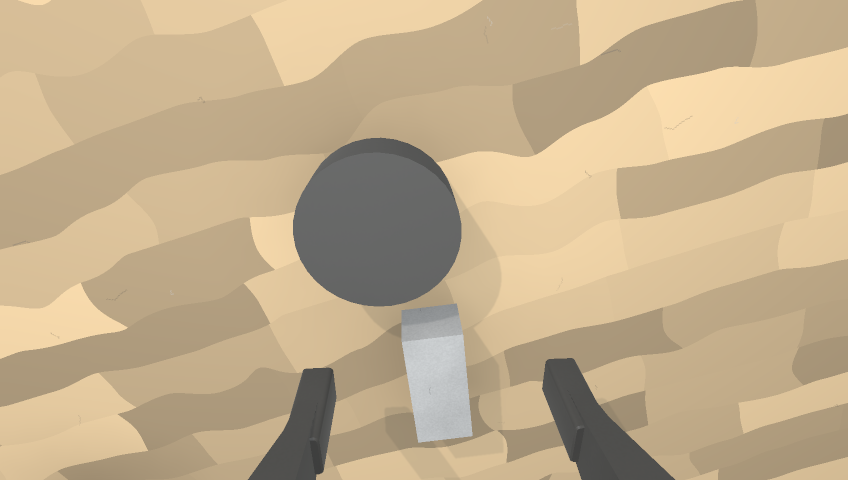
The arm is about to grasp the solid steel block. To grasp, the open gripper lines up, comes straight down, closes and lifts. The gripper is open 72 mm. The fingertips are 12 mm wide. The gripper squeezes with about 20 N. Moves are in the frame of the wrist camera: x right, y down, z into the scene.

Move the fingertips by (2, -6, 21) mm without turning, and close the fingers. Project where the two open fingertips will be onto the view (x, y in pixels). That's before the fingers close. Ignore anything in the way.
(350, 351) and (533, 344)

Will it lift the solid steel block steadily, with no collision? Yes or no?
Yes

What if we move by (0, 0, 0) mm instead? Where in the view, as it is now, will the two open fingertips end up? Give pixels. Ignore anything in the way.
(334, 383) and (543, 374)

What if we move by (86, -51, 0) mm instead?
(586, 234) and (790, 228)

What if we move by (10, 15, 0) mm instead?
(365, 427) and (573, 418)

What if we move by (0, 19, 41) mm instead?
(353, 398) and (518, 391)
